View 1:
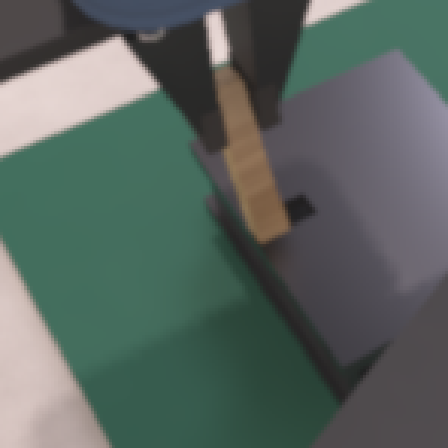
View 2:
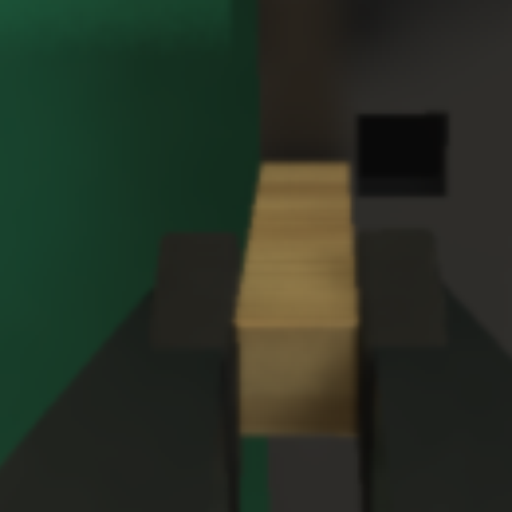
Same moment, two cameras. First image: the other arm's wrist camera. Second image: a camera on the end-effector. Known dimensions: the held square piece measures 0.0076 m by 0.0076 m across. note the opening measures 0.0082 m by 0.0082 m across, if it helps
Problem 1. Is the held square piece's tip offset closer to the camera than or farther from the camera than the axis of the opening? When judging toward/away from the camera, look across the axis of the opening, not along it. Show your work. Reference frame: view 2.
View 2: tip at (305, 203), opening at (402, 155)
View 1: tip at (269, 229), opening at (295, 209)
Let g be the gap along the axis, d the offset away from view 2's camera, and s the offset to the right in view 2
s ≈ -9.1 mm
In view 2 it looks 2.8 mm out along the axis: 0.4 g + 0.91 d + 0.07 s = 2.8
In view 1 it looks -3.3 mm out along the axis: 0.66 g - 0.69 d + 0.31 s = -3.3
Solving: g = 2.2 mm, d = 2.8 mm
Answer: farther
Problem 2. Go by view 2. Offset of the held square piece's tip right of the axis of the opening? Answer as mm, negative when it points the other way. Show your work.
Tip at (305, 203), opening at (402, 155)
Gap along the axis ≈ 2.2 mm
Pushed straight in, it lands at (305, 193)
Its miss has a component of 100.1 px left
Scale that way ≈ 11.03 px/mm
Offset = 100.1 / 11.03 = 9.1 mm
Answer: -9.1
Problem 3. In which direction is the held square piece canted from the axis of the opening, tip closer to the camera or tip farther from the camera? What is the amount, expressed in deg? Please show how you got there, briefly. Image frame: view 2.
If it were straight, the held square piece would be seen about 25° from end-on
It's seen about 14° from end-on
Its tail end leans 25 - 14 = 11° closer to the camera, so its tip points farther from the camera
Answer: 11 degrees farther
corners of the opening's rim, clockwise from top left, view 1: (273, 206), (302, 192), (318, 213), (288, 227)
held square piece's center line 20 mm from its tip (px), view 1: (248, 165)
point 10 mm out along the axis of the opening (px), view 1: (290, 183)
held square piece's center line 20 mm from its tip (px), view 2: (302, 265)
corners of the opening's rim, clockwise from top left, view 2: (356, 114), (449, 112), (446, 196), (356, 197)
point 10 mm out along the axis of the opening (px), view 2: (409, 202)
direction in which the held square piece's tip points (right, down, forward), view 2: [0.06, -0.26, 0.96]
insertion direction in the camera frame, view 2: [0.03, -0.44, 0.90]
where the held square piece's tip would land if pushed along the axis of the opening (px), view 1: (270, 234)
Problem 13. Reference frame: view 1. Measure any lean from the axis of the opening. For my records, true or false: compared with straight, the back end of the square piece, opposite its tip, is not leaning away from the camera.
False
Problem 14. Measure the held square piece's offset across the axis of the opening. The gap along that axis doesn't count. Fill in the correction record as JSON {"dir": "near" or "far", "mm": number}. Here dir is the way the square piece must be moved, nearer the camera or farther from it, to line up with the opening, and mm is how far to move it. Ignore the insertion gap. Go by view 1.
{"dir": "far", "mm": 6.2}
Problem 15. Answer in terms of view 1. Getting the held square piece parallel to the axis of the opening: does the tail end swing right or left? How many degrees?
5 degrees right
